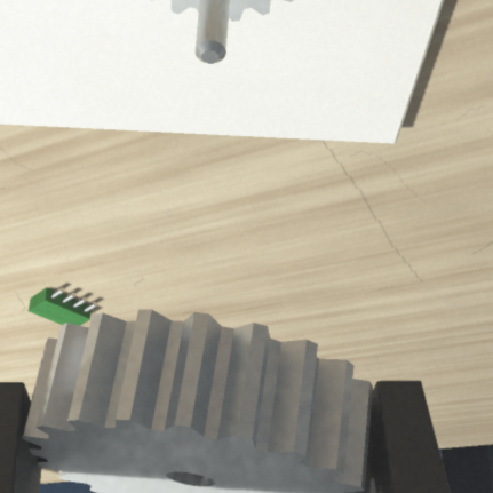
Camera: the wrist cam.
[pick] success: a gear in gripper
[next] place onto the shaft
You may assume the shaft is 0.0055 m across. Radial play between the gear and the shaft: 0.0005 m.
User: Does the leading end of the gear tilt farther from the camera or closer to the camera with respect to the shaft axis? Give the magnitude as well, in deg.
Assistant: closer, 3.2°

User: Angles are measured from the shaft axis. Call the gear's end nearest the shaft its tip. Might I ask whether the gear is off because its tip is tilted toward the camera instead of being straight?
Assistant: Yes

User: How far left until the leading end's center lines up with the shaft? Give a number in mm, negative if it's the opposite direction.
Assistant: +3

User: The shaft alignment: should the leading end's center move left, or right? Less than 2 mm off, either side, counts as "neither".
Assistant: left

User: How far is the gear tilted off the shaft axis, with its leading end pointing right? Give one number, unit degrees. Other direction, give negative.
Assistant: +5.2

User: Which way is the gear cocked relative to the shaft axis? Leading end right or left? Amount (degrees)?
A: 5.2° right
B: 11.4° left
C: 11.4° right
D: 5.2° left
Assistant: A

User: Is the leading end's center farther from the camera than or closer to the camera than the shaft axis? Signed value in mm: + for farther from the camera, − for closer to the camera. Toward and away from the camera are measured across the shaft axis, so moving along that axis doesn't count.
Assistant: -4

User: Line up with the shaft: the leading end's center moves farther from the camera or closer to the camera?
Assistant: farther

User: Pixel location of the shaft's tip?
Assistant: (210, 57)

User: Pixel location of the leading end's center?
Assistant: (206, 384)

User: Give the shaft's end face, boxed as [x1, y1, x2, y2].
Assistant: [201, 50, 219, 63]

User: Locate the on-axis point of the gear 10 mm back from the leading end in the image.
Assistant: (194, 455)

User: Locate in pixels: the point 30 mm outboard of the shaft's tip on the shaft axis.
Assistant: (199, 199)

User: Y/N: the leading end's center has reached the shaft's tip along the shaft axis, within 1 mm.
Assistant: no

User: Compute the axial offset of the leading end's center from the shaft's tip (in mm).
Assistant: 63 mm

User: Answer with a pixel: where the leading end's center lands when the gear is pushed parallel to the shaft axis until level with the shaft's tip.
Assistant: (229, 41)
